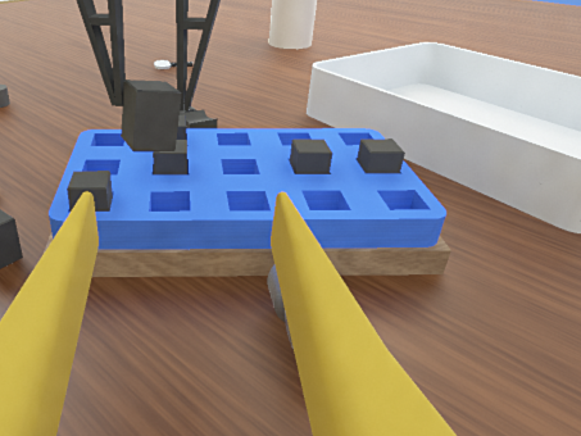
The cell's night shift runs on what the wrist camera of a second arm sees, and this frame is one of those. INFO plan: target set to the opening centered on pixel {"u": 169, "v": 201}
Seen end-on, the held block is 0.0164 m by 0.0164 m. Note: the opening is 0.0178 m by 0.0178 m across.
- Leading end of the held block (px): [147, 144]
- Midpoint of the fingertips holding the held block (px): [151, 106]
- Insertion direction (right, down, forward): [0.00, 0.83, 0.55]
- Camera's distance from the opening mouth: 23.0 cm
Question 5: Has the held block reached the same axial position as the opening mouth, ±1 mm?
No
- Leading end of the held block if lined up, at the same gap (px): [168, 127]
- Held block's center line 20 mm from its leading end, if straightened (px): [145, 92]
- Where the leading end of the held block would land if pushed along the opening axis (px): [150, 222]
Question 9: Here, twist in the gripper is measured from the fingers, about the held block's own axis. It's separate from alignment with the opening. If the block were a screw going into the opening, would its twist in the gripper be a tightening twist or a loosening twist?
It would be a loosening twist of 31 degrees.
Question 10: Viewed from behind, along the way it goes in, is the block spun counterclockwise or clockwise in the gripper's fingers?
counterclockwise
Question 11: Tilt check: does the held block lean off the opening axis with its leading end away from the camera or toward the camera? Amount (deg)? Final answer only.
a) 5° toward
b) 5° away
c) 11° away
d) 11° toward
a
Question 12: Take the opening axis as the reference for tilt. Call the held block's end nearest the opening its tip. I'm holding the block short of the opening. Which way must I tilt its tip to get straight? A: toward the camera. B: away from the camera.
B
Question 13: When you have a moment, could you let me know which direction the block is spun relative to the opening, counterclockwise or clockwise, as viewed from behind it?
Counterclockwise
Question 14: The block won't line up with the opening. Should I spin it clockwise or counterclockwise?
Spin it 20° clockwise.
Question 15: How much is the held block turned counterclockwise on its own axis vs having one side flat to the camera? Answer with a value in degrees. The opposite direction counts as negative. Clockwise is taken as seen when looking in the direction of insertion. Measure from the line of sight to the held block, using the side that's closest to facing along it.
19
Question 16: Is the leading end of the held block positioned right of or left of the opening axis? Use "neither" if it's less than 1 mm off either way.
Left
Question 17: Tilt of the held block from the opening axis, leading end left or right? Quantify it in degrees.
Left, 7°
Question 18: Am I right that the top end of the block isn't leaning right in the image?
No
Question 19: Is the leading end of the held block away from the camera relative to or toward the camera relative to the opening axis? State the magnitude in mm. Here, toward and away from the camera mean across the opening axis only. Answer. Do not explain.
Toward, 17.3 mm
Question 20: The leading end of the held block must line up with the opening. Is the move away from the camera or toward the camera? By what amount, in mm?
Away, 17.3 mm
